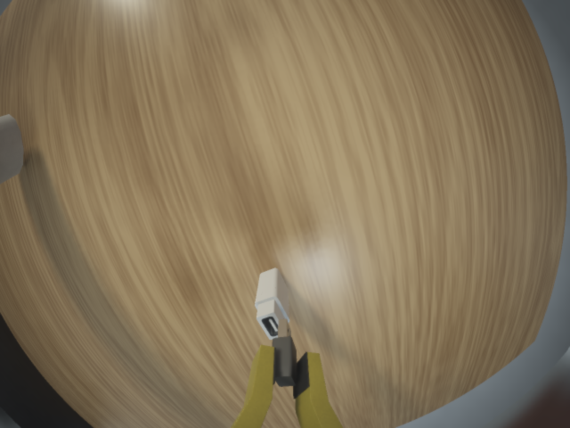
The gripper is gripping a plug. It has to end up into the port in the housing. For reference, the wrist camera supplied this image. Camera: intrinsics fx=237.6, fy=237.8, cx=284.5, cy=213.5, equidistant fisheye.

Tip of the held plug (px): (284, 325)
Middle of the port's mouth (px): (271, 326)
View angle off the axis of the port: 40.4 deg
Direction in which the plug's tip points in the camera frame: [0.00, -0.45, 0.89]
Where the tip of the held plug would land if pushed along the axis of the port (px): (284, 317)
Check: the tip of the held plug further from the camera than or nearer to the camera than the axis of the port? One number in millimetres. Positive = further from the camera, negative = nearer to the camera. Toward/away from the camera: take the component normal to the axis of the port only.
-7
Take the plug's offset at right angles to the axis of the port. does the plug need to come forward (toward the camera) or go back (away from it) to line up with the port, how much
back, 7 mm
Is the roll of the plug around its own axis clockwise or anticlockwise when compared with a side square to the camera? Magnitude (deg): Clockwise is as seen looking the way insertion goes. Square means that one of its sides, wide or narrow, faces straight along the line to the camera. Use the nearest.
11.7 deg anticlockwise
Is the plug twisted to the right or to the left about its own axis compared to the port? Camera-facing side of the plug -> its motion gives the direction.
Right
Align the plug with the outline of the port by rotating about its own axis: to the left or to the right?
Left
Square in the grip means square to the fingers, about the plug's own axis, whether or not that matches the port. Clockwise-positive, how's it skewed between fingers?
-29.7°
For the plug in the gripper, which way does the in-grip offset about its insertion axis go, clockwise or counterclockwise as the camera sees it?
counterclockwise
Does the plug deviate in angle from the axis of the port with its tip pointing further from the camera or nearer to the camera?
Nearer
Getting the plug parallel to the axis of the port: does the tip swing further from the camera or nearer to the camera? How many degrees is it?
13.7 deg further
